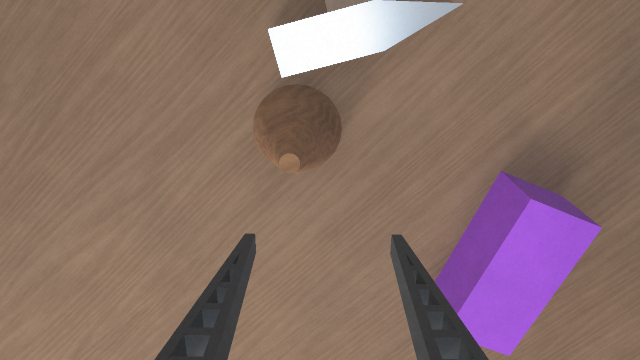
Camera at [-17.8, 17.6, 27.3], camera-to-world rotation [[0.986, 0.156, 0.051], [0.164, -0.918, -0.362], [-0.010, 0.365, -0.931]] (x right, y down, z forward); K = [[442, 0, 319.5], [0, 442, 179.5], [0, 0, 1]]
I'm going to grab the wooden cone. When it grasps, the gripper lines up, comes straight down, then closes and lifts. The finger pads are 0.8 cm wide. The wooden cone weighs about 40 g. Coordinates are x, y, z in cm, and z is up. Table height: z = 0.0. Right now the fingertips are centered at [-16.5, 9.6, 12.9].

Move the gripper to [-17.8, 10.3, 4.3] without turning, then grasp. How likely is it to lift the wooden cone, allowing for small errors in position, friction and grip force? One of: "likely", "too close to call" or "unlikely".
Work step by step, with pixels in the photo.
Open fingertips: [255, 148] and [347, 148]
Their height above the table: 4.3 cm
Way in: clear.
The fingers overlap it by 2.3 cm from their tips.
Width at the pads: 2.6 cm
Once gripped, the pads press on it about 20° from head-on.
Weight: about 40 g
Center of mass: [295, 137], 0.1 cm horizontally from the middle of where it's gripped
The pads can hold that.
Answer: likely
